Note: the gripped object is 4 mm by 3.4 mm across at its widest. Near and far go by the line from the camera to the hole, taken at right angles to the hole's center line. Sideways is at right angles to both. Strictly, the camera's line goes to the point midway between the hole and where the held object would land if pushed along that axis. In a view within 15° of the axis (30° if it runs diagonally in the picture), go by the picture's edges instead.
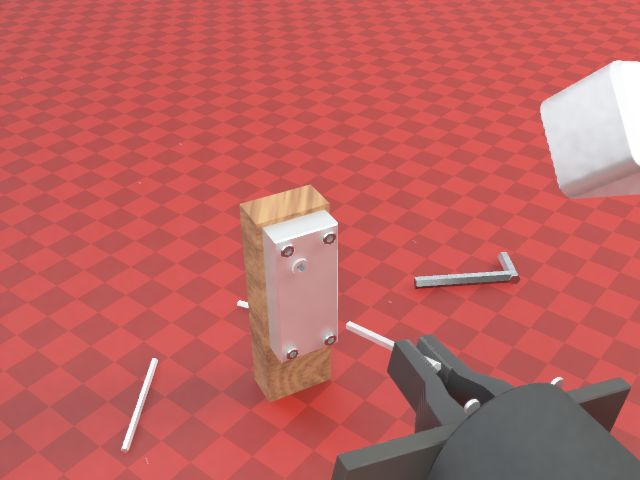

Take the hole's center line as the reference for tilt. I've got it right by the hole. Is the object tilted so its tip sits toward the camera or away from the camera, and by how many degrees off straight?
Tip away from the camera, 21°
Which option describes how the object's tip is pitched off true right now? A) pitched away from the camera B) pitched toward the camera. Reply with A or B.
A
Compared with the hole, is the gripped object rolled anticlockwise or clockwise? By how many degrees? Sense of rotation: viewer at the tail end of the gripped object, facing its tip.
Can't tell exactly from this view: somewhere between 40° clockwise and 2° clockwise. I'd look again from closer, or from another side.
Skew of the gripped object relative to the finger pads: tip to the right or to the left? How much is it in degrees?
4° right
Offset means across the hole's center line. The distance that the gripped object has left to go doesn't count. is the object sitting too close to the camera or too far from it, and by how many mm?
too far from the camera, 3 mm
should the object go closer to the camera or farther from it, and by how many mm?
closer to the camera, 3 mm
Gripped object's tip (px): [349, 325]
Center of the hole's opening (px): [301, 267]
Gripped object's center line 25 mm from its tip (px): [379, 339]
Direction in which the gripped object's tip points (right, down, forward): [-0.44, -0.12, 0.89]
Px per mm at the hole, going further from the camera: 1.6
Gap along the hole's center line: 42 mm
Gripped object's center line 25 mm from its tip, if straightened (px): [380, 362]
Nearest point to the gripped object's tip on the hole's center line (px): [346, 321]
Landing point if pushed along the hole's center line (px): [304, 271]
